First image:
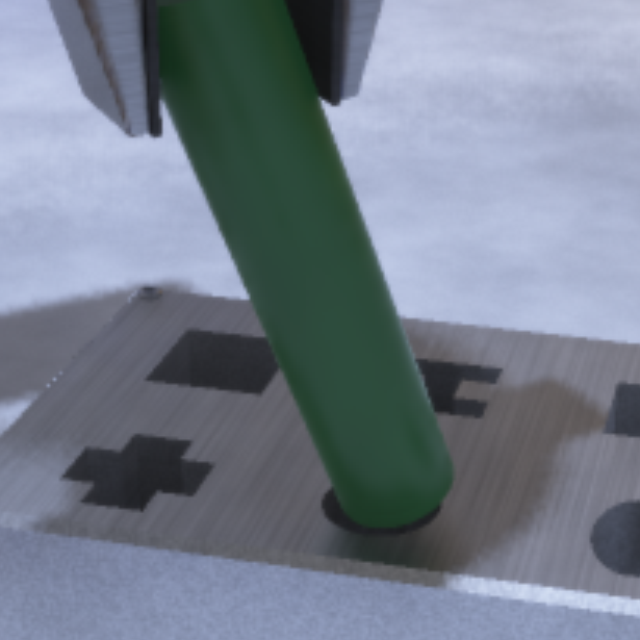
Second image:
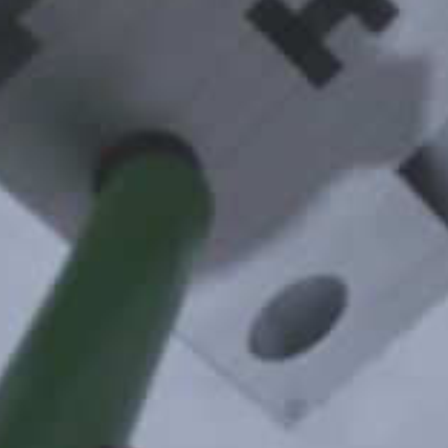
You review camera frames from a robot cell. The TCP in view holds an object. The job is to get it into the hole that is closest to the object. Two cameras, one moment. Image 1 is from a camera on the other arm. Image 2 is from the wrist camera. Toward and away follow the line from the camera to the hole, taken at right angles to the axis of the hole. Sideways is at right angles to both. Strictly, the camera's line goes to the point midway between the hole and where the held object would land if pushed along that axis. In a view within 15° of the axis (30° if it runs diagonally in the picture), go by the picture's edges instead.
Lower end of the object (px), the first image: (396, 483)
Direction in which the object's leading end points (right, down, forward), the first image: [0.24, 0.71, 0.66]
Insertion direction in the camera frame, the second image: [0.01, -0.38, 0.93]
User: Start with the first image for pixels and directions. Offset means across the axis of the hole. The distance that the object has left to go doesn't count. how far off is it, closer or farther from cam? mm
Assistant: closer, 1 mm
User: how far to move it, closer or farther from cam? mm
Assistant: farther, 1 mm
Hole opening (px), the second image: (147, 181)
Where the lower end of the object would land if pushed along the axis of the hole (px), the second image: (155, 193)
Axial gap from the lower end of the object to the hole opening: 5 mm
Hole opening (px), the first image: (381, 503)
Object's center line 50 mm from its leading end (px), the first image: (310, 268)
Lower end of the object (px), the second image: (159, 204)
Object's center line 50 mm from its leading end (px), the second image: (89, 356)
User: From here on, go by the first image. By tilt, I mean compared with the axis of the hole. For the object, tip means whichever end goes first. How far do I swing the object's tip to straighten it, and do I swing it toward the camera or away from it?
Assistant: 14°, toward the camera
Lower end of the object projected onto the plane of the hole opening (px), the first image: (396, 507)
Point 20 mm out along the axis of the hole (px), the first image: (381, 406)
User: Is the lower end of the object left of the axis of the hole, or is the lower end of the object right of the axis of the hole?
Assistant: Right
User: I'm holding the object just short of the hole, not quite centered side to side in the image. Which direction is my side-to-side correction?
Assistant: Leftward.
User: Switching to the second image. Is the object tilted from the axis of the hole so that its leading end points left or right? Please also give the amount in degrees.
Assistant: Right, 21 degrees
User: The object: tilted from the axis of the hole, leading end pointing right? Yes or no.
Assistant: Yes
